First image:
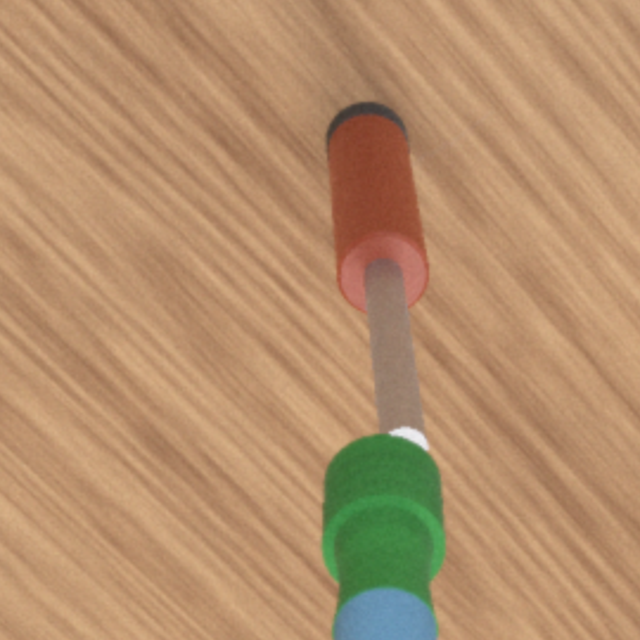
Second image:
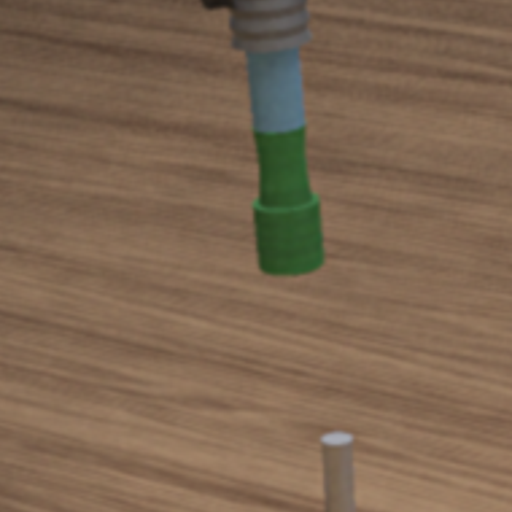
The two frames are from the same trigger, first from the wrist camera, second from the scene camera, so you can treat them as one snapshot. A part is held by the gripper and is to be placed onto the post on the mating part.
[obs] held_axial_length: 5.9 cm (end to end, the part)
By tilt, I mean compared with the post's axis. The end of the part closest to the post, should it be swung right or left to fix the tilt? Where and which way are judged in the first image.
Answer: It should be swung left.

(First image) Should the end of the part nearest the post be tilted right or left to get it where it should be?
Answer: left

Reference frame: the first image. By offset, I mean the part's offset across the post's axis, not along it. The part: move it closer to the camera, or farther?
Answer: Farther

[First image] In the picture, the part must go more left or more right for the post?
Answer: More right

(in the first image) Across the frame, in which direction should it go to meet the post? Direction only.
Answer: right
